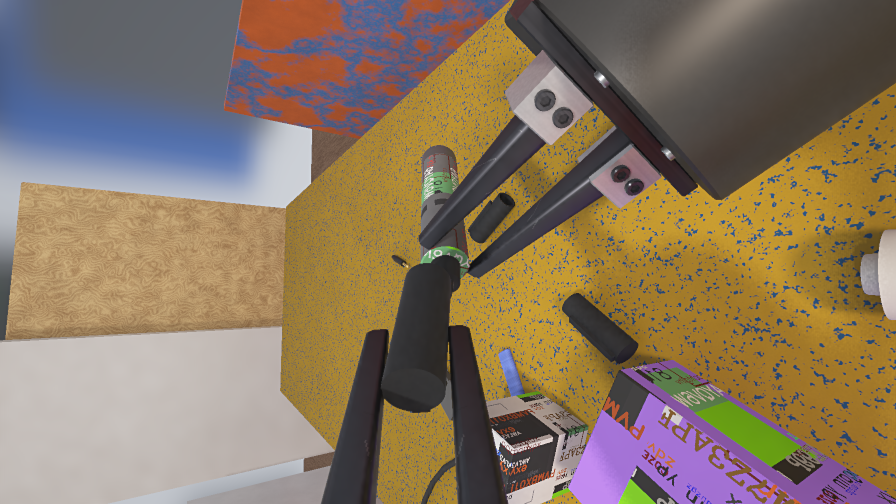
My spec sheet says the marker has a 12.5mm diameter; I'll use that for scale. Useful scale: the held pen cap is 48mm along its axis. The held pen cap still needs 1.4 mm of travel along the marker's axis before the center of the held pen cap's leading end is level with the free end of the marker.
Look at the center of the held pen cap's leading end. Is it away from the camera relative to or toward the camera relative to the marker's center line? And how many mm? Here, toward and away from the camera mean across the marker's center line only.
Toward, 9 mm
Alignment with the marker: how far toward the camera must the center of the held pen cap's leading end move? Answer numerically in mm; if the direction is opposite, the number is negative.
-9
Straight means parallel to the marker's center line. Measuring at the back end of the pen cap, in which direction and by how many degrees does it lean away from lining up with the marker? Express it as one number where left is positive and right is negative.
+5°
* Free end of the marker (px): (446, 296)
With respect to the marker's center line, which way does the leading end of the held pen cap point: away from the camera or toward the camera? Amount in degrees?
Away, 8 degrees
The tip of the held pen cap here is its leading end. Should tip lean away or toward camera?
toward
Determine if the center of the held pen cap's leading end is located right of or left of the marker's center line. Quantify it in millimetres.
Left, 7 mm
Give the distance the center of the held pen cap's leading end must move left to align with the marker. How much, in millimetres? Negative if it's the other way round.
-7
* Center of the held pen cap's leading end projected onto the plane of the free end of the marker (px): (428, 279)
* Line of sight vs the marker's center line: 46 degrees
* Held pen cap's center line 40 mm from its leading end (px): (416, 367)
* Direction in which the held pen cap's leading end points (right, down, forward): [0.04, -0.52, 0.85]
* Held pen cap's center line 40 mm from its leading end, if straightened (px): (428, 380)
